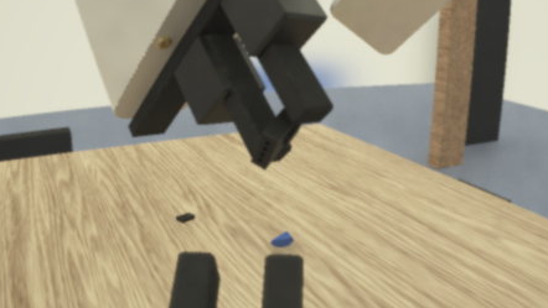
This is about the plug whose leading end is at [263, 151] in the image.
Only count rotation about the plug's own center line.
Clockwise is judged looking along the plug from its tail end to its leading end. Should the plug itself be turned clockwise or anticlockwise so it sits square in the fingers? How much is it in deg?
15° anticlockwise

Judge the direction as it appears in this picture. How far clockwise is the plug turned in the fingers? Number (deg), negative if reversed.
-15

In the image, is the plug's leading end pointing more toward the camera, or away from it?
Toward

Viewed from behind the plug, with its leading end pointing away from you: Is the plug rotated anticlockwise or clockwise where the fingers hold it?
Clockwise
